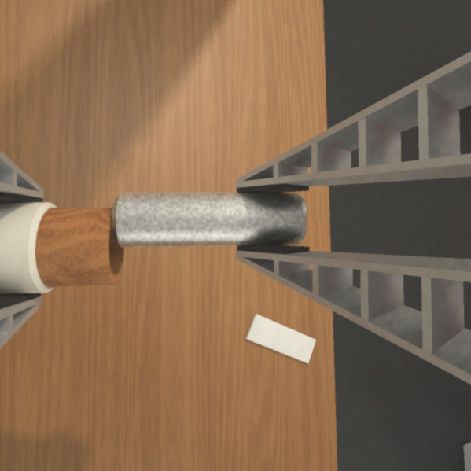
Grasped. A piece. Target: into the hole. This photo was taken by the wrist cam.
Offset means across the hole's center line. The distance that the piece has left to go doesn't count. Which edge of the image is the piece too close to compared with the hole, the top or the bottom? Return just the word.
top
